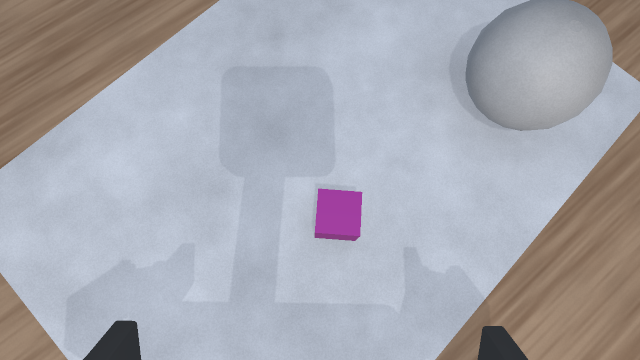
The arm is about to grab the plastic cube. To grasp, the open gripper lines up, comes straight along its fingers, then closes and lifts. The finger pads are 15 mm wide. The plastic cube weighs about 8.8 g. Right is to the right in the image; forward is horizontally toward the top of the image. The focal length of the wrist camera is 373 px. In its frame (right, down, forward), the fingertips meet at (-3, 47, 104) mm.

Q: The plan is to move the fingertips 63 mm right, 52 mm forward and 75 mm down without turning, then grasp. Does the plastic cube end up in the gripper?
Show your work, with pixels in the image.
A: Open fingertips: (342, 212) and (524, 216)
Their height above the table: 8 mm
Way in: a finger hits the plastic cube at (344, 234).
Answer: No
